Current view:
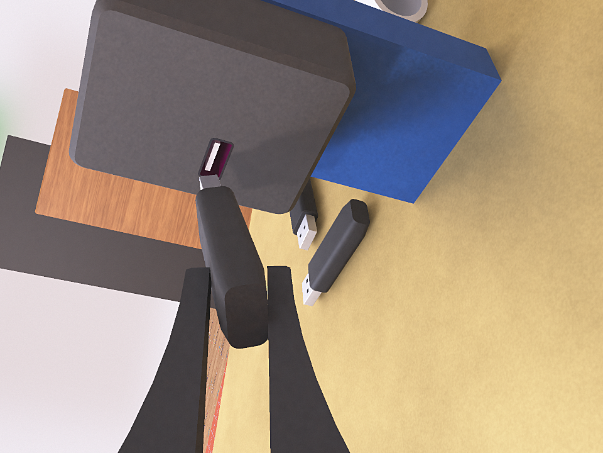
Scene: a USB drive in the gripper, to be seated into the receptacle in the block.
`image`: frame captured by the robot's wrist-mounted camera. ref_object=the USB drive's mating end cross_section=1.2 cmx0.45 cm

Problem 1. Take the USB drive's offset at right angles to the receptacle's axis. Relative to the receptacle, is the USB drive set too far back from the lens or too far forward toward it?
Too far back from the lens, 3.2 mm.
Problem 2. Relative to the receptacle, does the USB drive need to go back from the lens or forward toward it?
Forward toward the lens, 3.2 mm.
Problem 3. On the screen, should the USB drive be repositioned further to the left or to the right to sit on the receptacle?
It should be repositioned further to the right.
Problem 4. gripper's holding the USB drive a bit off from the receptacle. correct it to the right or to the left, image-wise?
to the right
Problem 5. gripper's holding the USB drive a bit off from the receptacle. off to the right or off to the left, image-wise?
to the left
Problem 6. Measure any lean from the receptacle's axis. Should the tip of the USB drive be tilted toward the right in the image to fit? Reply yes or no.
yes
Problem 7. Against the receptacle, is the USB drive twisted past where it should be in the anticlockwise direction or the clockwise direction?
anticlockwise
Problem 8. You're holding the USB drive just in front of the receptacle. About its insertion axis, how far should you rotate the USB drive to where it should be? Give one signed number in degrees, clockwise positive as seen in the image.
+20.1°
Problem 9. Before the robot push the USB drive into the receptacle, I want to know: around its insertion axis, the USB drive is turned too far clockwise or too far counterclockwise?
Too far counterclockwise
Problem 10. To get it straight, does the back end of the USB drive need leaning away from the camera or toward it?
Away from the camera
